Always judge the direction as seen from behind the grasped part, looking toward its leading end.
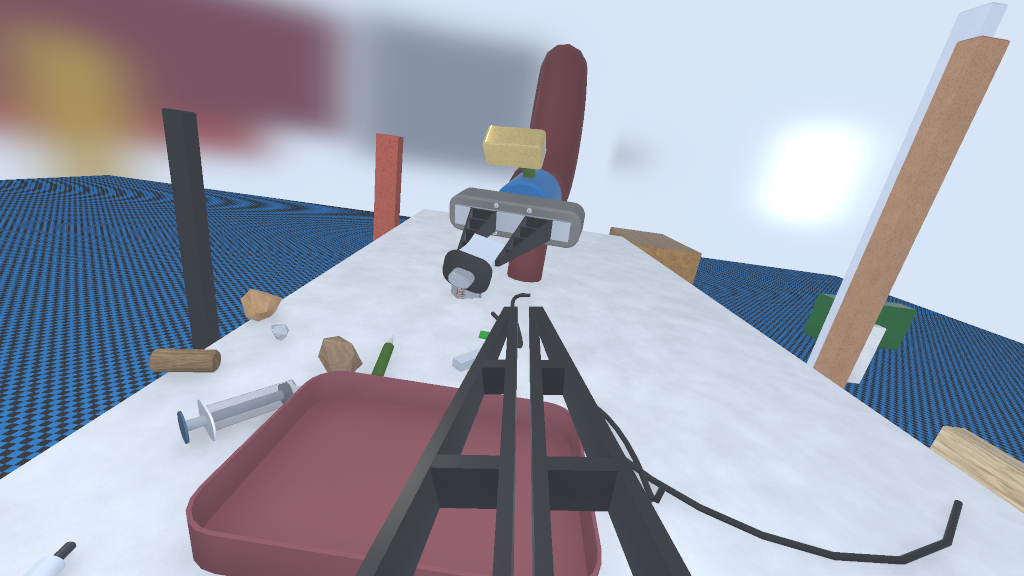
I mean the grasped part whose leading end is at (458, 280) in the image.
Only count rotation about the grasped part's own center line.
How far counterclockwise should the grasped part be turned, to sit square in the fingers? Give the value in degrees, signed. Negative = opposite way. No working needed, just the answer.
-11
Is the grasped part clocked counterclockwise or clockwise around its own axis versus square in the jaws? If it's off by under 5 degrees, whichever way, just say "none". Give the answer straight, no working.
Counterclockwise
